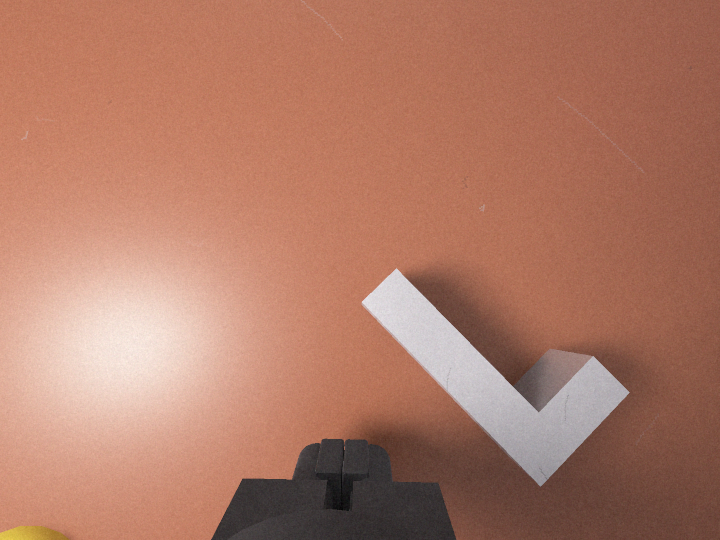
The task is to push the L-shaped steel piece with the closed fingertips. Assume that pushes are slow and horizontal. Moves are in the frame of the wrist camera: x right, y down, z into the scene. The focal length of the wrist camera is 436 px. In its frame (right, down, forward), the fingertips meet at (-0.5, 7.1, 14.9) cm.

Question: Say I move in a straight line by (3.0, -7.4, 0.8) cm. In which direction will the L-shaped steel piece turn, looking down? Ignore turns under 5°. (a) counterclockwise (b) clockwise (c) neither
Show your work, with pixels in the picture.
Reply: The push goes from (344, 476) to (428, 259).
In the picture, it goes mostly up.
The center of mass is at (480, 374). Projected to the push's height, it's at (485, 376).
The push's line passes left of the center of mass.
Pushing up, left of the center of mass, turns it clockwise.
Answer: b

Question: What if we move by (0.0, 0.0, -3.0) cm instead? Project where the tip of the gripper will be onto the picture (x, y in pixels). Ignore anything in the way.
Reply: (340, 528)

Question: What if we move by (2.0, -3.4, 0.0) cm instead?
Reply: (401, 375)
